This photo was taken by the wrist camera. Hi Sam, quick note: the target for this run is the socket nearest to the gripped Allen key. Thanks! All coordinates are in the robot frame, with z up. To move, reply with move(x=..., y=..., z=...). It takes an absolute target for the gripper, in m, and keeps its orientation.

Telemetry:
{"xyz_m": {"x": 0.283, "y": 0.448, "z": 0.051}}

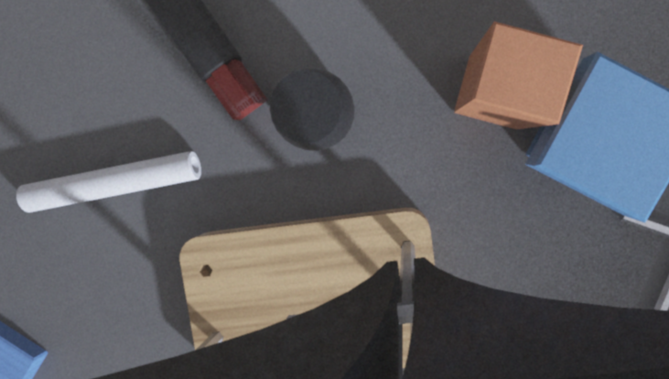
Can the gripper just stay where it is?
move(x=0.283, y=0.448, z=0.051)
